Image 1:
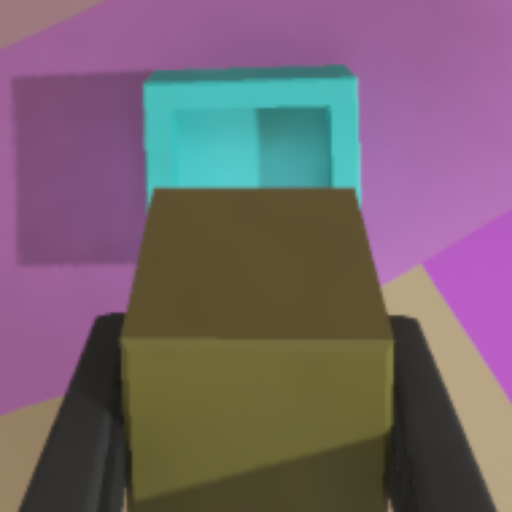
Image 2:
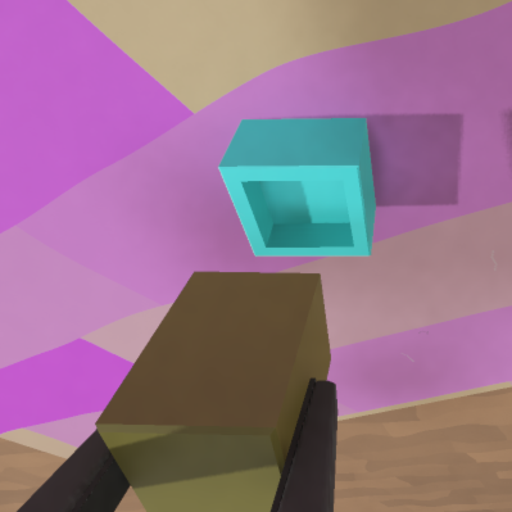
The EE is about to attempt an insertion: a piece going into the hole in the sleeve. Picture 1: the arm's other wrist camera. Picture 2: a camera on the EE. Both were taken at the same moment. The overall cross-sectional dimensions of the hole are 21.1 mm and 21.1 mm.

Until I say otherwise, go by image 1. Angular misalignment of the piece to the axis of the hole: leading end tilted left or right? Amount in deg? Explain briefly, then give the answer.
Leading end at (254, 275)
20 mm back along its center line: (256, 401)
If it were straight, that would be at (254, 352)
The difference has a component of 1.9 px right
At about 12.05 px/mm, that's 1.9 / 12.05 = 0.2 mm
Its tail end leans asin(0.2 / 20) = 1° that way, so its leading end points left
Final answer: Left, 1 deg

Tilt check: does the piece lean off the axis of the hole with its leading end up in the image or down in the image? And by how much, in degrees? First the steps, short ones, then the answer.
Leading end at (254, 275)
20 mm back along its center line: (256, 401)
If it were straight, that would be at (254, 352)
The difference has a component of 51.4 px down in the image
At about 11.99 px/mm, that's 51.4 / 11.99 = 4.3 mm
Its tail end leans asin(4.3 / 20) = 12° that way, so its leading end points up in the image
Final answer: Up, 12 deg

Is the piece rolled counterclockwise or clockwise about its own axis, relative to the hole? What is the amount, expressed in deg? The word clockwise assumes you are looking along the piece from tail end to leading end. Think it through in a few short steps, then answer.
Across its leading end, its midline runs from (162, 275) to (346, 276)
Matched to the hole, that would run from (162, 277) to (346, 273)
So it's rolled about 1° clockwise
Final answer: Clockwise, 1 deg

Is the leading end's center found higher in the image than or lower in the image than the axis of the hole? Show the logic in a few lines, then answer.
Leading end at (254, 275), hole at (252, 187)
Gap along the axis ≈ 26.7 mm
Pushed straight in, it lands at (254, 211)
Its miss has a component of 23.8 px down in the image
Scale that way ≈ 7.57 px/mm
Offset = 23.8 / 7.57 = 3.1 mm
Final answer: Lower
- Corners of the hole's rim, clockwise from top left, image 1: (170, 109), (330, 105), (335, 265), (175, 269)
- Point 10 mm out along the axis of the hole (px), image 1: (252, 206)
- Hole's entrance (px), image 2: (301, 216)
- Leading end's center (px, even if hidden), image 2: (268, 315)
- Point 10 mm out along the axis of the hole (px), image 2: (292, 251)
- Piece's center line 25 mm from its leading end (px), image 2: (210, 462)
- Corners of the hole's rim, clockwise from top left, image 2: (240, 181), (342, 180), (354, 247), (265, 247)
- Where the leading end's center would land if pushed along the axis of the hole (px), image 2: (298, 206)
